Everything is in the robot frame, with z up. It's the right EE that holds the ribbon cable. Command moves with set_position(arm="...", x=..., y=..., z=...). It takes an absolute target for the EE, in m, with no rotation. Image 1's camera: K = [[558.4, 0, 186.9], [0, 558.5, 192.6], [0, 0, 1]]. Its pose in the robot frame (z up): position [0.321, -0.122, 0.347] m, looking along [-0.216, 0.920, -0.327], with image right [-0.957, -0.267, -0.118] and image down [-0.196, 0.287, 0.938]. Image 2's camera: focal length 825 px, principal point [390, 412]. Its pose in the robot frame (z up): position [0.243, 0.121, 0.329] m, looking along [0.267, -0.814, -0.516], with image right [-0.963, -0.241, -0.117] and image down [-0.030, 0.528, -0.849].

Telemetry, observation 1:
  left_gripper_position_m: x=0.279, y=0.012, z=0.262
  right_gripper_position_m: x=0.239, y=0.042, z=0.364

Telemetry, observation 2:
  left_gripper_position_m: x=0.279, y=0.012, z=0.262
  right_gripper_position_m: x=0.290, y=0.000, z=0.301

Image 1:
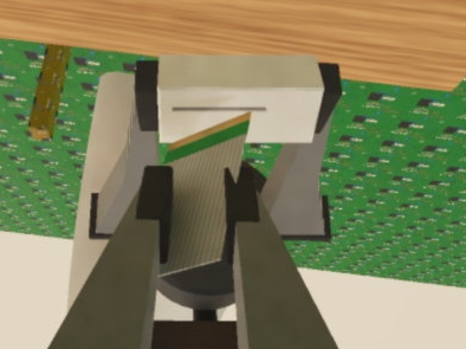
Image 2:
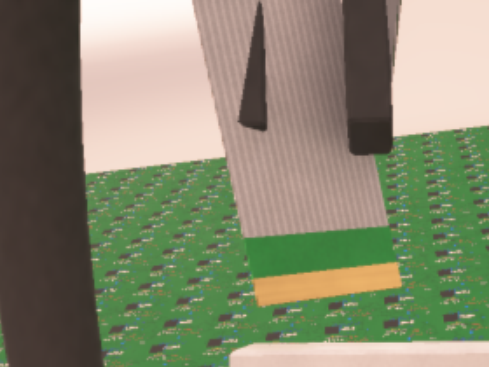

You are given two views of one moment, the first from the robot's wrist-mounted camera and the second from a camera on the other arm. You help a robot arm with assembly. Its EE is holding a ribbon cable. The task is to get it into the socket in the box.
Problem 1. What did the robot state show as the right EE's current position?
x=0.290, y=0.000, z=0.301
